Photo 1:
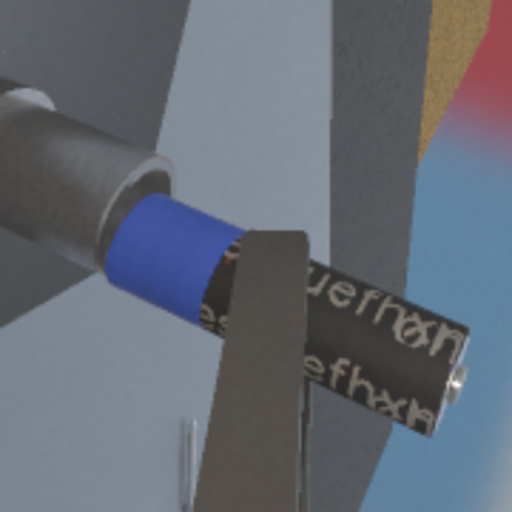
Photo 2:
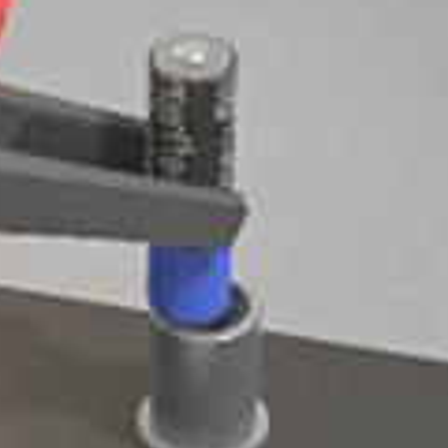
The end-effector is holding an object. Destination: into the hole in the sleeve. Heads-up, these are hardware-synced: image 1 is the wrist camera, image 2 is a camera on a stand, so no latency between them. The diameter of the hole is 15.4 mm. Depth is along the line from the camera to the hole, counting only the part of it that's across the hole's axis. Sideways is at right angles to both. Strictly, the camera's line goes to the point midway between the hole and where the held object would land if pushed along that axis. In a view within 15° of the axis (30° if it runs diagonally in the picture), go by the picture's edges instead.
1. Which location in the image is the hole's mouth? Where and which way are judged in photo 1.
[139, 216]
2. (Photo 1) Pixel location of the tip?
[136, 238]
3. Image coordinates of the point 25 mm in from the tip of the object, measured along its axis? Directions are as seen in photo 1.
[285, 306]
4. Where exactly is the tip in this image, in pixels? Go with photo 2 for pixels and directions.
[188, 298]
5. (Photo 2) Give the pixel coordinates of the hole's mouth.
[206, 304]
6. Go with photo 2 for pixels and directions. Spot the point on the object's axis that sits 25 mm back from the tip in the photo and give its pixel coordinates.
[190, 181]
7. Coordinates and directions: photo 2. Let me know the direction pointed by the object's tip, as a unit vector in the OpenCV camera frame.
[-0.02, 0.77, 0.63]
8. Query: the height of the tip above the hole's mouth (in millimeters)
2
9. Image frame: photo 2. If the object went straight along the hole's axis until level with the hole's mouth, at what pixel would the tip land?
[188, 307]
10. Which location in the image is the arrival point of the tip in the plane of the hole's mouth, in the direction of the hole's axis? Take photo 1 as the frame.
[125, 233]
